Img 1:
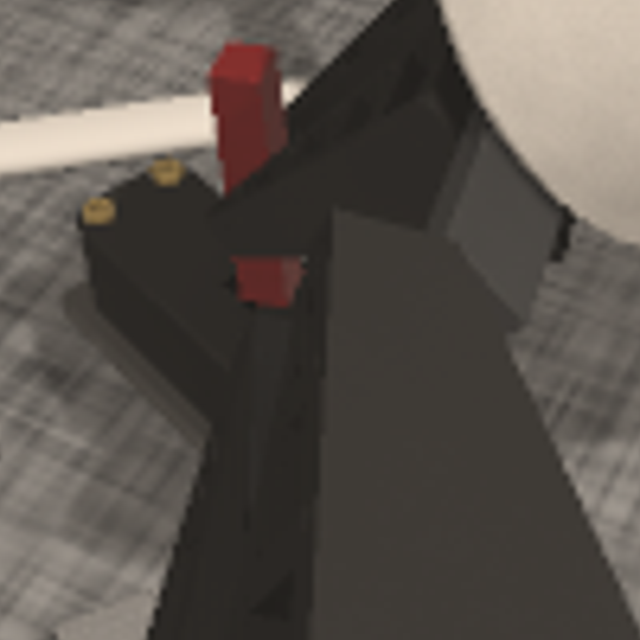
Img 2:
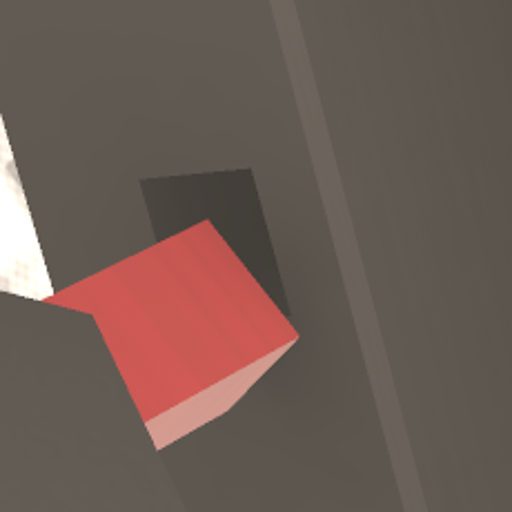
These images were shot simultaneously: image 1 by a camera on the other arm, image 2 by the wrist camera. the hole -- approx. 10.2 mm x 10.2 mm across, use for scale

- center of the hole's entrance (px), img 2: (213, 246)
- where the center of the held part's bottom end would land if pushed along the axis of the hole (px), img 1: (272, 293)
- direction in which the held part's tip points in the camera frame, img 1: [0.07, 0.70, 0.71]
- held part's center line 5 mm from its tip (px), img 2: (173, 340)
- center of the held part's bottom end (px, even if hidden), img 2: (223, 313)
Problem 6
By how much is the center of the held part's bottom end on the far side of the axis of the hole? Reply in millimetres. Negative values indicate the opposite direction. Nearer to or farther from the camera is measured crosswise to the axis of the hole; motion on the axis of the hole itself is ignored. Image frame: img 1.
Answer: -3
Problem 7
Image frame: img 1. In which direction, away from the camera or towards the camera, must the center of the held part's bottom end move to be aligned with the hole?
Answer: away
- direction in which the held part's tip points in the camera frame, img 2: [0.74, -0.35, 0.58]
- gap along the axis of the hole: 2 mm
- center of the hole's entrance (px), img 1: (256, 284)
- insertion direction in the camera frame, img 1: [0.05, 0.70, 0.71]
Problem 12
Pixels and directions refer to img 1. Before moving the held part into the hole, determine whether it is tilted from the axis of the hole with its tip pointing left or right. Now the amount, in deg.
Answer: 1° right
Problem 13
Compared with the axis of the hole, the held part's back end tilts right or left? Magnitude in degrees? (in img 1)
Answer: 1° left
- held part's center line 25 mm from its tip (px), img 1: (260, 198)
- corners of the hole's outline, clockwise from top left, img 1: (221, 283), (261, 258), (292, 285), (252, 310)
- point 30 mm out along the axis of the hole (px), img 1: (244, 175)
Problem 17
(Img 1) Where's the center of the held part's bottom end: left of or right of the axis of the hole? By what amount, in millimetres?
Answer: 3 mm right
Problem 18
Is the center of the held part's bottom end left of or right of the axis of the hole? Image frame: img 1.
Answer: right
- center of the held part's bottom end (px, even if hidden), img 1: (272, 288)
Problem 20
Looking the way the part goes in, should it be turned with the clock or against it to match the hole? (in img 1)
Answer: With it
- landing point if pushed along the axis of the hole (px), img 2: (238, 305)
